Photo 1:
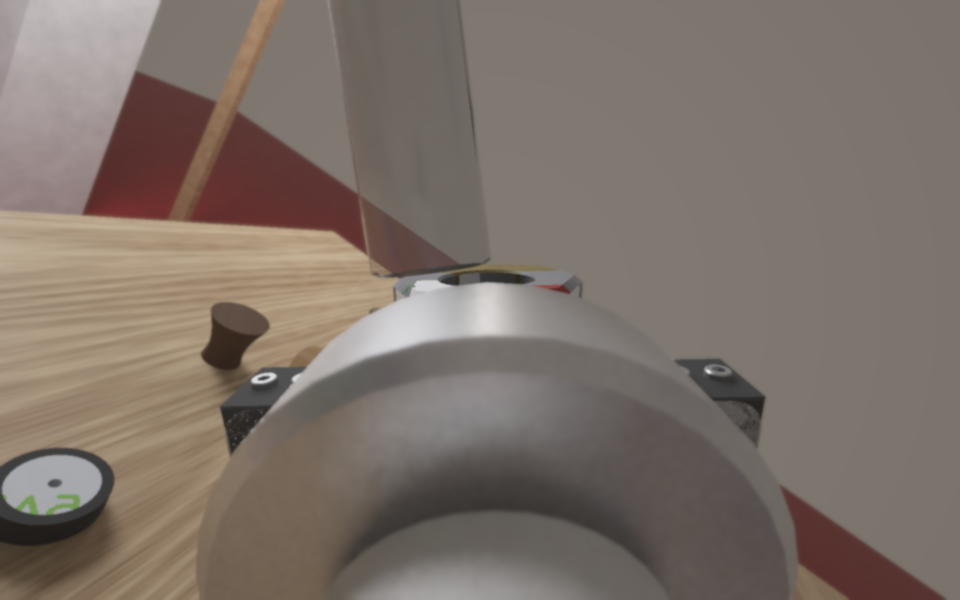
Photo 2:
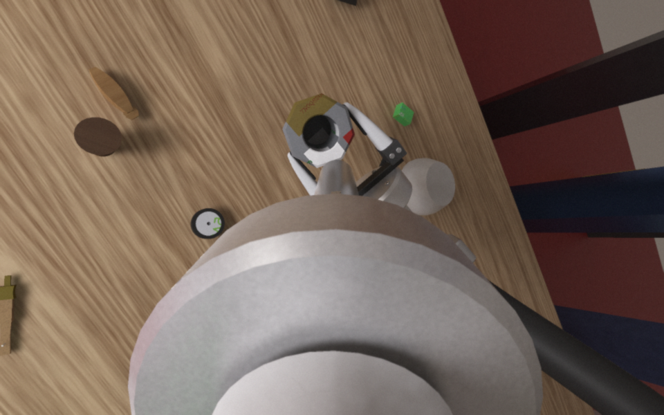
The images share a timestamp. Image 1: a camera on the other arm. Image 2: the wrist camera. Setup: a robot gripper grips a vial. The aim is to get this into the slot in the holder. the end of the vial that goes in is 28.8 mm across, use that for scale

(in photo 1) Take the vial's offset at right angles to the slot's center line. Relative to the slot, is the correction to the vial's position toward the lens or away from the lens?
Away from the lens

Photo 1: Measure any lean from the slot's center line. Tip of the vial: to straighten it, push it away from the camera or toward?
Away

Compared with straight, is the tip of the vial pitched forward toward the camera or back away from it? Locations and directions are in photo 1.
The tip is pitched forward toward the camera.

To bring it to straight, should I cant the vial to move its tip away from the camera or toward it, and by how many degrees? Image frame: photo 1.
Tip away from the camera, 5°

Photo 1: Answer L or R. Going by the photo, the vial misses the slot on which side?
L

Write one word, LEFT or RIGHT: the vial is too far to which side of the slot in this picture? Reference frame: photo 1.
LEFT

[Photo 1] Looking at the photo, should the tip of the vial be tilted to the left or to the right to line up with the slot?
To the left.
